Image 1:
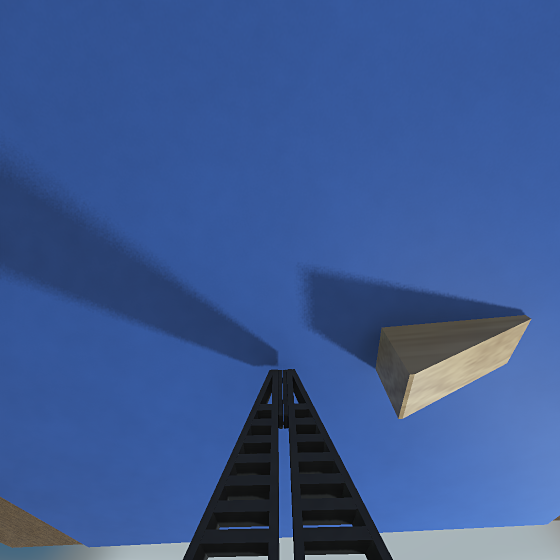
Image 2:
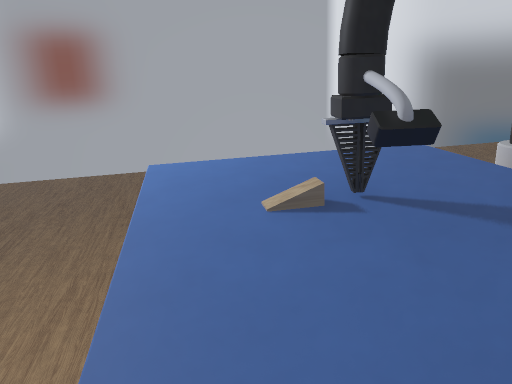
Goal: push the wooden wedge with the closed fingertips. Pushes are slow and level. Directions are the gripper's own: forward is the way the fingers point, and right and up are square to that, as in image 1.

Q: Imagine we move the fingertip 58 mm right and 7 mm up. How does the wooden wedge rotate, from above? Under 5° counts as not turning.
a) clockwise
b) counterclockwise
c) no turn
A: c
